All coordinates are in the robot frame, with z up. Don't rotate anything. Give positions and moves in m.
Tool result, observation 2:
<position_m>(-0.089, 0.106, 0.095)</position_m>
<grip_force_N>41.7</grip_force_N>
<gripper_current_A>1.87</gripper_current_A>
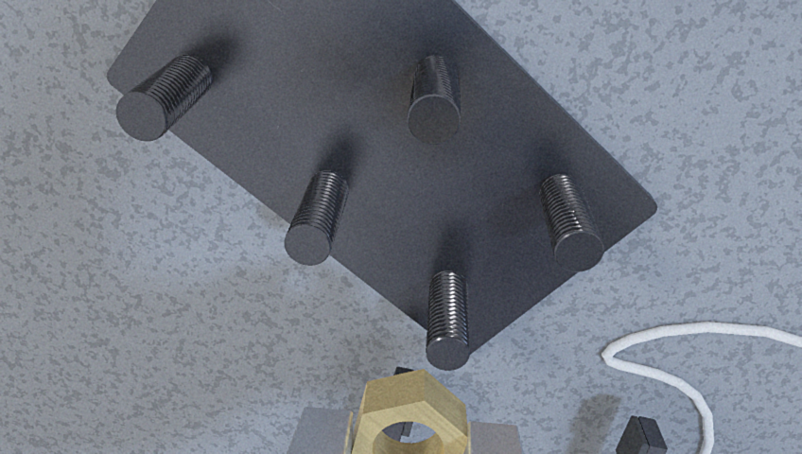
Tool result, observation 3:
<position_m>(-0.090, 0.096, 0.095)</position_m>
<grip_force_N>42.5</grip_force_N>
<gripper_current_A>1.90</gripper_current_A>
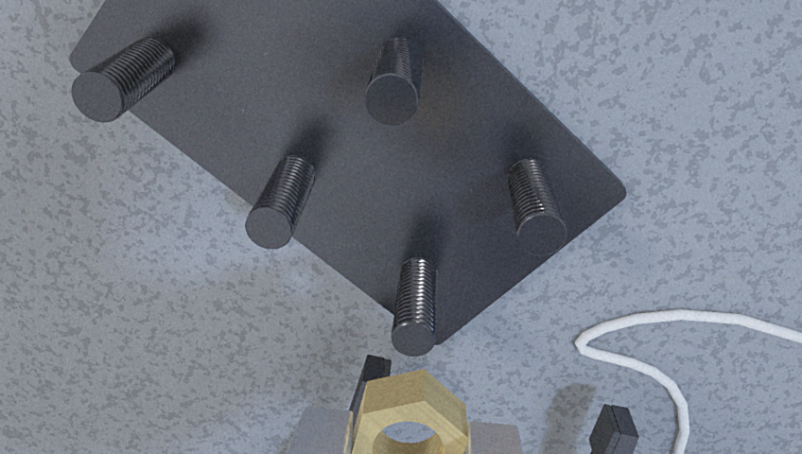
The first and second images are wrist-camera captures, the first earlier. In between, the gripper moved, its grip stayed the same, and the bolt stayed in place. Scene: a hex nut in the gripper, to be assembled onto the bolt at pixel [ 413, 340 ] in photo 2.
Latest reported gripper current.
1.90 A
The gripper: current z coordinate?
0.095 m
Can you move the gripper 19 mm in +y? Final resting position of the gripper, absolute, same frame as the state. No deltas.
(-0.090, 0.115, 0.095)
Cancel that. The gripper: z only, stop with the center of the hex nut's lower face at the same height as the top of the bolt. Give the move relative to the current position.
(0.000, 0.000, -0.043)
